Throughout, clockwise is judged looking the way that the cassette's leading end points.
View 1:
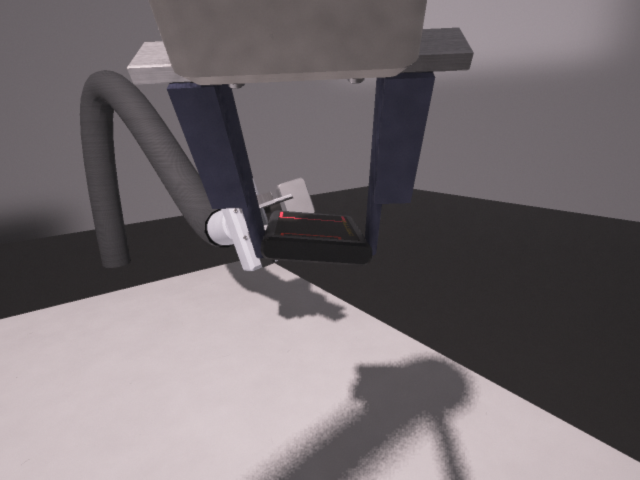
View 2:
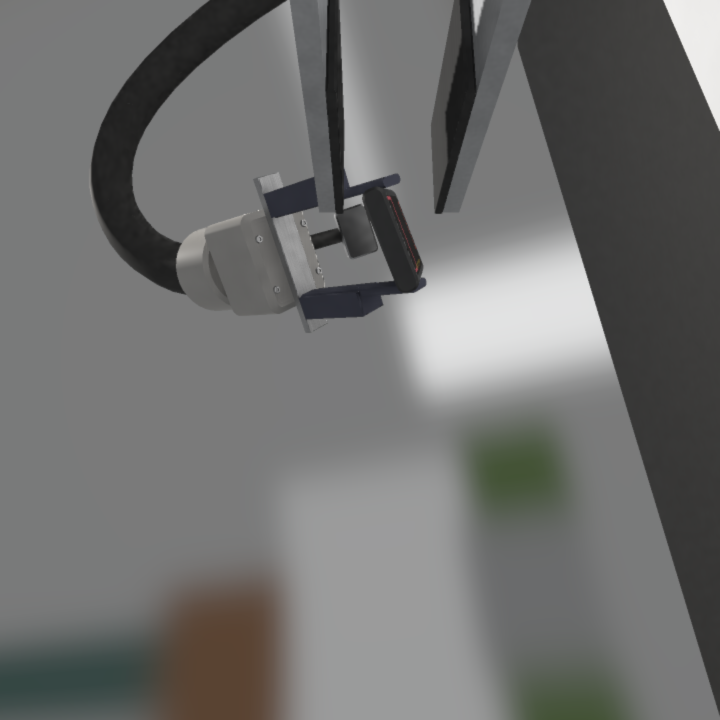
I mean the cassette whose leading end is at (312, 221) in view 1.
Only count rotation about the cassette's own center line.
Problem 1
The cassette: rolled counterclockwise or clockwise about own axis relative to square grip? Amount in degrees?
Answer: clockwise, 7°
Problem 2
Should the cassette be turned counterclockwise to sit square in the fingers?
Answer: yes
